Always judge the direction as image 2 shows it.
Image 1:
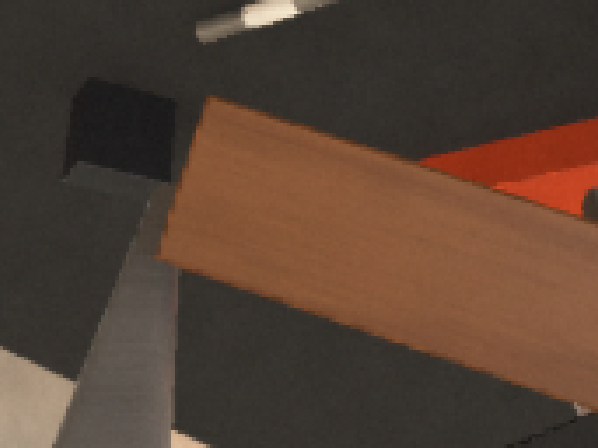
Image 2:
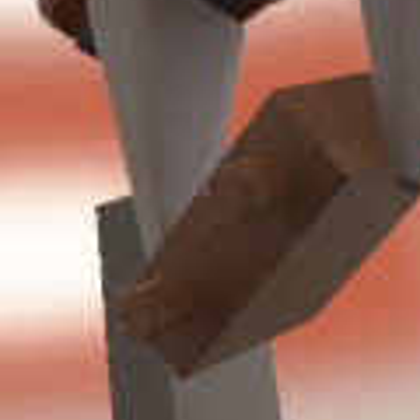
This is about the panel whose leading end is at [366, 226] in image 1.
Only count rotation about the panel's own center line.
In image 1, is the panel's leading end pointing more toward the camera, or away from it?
Away
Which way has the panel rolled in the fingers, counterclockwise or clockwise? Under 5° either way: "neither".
Counterclockwise
